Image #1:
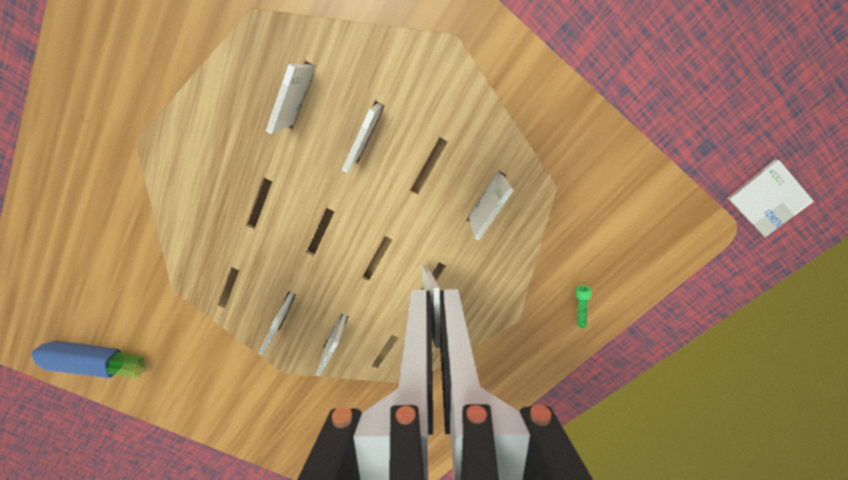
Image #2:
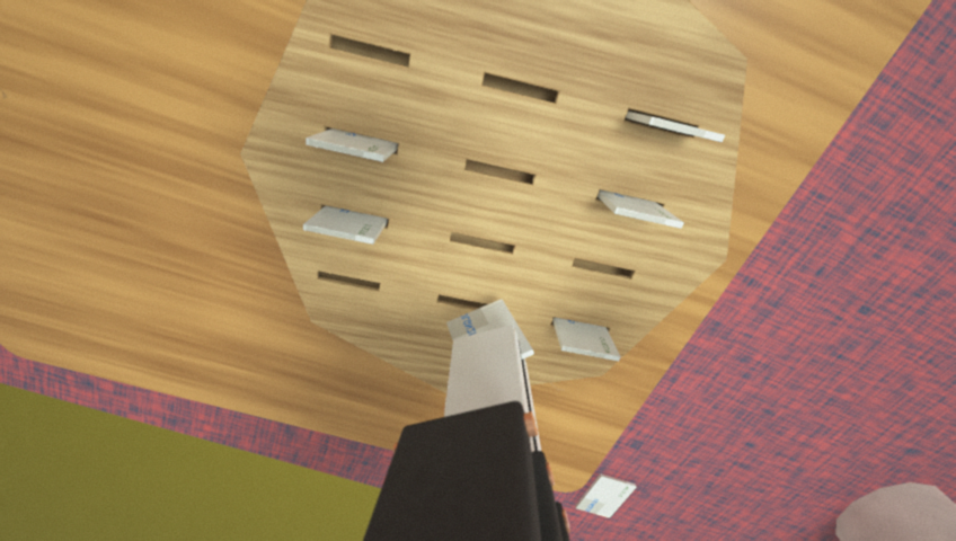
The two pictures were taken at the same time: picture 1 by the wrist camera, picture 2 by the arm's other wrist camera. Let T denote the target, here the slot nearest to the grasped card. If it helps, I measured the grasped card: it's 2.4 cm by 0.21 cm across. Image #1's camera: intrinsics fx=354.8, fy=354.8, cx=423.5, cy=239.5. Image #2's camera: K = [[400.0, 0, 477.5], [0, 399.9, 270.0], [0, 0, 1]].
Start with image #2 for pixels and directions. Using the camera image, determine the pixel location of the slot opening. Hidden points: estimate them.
[467, 304]

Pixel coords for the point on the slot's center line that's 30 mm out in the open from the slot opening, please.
[465, 347]

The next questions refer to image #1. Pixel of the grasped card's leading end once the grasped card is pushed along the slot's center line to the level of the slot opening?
[425, 277]

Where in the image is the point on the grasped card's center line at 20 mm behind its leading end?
[432, 306]

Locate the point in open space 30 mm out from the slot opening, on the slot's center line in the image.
[430, 323]

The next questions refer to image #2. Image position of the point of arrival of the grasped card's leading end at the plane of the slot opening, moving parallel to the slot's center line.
[475, 298]

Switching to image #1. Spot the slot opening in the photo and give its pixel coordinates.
[429, 284]

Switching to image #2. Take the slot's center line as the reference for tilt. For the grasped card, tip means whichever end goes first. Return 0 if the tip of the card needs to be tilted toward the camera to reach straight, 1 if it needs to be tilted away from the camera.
1

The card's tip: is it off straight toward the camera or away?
Toward, by 3°.

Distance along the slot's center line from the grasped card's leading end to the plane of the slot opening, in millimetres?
11.2 mm

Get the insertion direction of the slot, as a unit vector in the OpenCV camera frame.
[0.01, -0.44, 0.90]

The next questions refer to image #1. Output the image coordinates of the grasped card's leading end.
[425, 290]

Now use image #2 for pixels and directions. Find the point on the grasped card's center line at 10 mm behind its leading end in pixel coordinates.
[482, 327]

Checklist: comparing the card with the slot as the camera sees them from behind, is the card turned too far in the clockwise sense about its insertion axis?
No

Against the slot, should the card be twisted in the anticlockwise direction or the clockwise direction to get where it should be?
clockwise

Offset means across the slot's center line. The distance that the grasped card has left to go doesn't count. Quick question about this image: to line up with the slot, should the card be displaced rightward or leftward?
It should be displaced leftward.

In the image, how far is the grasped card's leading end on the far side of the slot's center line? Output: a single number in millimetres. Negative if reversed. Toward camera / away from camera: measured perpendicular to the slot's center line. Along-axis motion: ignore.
-3.3

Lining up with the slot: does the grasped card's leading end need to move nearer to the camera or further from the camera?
Further

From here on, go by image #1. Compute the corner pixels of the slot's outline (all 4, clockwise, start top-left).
[439, 262], [446, 266], [420, 304], [413, 301]

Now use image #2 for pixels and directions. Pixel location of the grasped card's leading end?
[474, 312]

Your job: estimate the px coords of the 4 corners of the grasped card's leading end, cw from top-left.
[446, 322], [501, 298], [503, 302], [447, 325]

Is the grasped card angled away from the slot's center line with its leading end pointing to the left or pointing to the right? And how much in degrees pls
17° left

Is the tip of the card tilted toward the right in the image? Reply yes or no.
no
